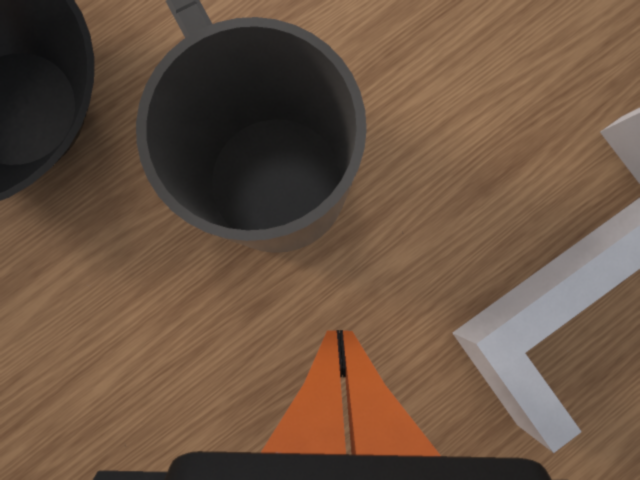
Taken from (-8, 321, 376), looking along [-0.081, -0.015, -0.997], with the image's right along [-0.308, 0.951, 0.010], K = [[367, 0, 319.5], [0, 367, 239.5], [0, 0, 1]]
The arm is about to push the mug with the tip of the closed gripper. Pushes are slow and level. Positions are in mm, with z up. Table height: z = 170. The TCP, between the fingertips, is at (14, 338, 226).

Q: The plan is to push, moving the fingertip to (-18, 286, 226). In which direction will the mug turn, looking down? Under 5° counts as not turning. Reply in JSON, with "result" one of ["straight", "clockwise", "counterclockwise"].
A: {"result": "clockwise"}
